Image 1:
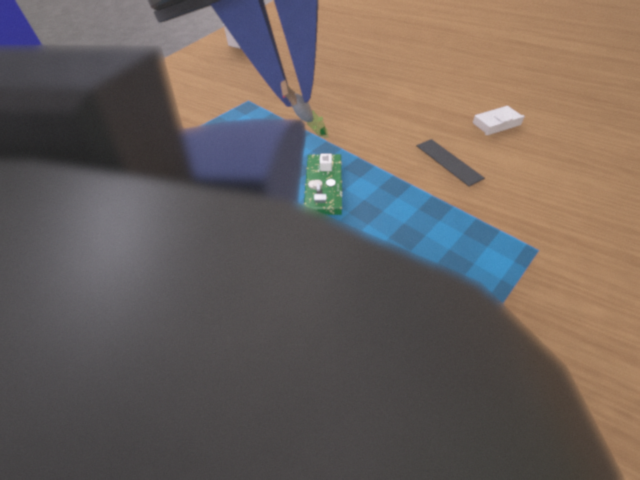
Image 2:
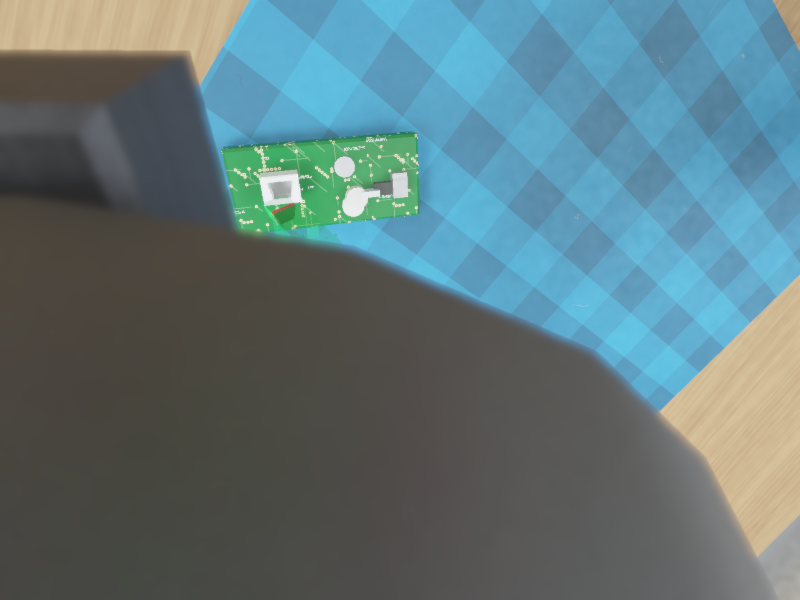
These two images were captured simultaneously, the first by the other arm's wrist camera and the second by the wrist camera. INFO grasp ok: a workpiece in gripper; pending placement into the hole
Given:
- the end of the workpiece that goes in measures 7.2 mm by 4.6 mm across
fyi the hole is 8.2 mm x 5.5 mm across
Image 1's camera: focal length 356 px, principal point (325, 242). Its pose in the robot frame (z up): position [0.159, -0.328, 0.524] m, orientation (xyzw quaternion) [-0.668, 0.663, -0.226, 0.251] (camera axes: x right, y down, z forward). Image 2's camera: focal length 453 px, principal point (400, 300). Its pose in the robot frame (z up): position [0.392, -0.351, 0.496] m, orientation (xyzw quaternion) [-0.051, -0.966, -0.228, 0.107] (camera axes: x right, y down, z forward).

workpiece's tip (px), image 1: (325, 134)
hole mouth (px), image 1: (325, 158)
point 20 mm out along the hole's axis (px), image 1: (325, 137)
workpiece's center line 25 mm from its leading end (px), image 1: (311, 118)
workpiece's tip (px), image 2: (275, 205)
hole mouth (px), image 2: (281, 190)
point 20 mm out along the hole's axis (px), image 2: (281, 205)
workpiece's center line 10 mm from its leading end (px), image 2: (293, 223)
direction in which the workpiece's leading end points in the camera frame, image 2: [-0.63, -0.61, 0.47]
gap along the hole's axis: 21.1 mm
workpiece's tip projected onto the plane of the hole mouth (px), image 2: (275, 189)
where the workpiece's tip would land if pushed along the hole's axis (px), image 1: (326, 156)
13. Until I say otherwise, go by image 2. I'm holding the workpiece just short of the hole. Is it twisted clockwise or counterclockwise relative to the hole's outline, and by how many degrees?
Counterclockwise, 5 degrees.
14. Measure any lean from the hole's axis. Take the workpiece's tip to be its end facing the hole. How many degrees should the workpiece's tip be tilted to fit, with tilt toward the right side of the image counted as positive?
27°
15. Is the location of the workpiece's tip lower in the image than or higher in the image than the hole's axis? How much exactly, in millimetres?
0.5 mm higher
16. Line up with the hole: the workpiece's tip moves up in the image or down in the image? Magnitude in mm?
0.5 mm down
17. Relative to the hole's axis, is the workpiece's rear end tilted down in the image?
yes
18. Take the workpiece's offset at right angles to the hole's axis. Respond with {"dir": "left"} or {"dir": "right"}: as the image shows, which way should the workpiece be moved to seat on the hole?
{"dir": "right"}
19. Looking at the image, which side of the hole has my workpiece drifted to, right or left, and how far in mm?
Left, 1.6 mm
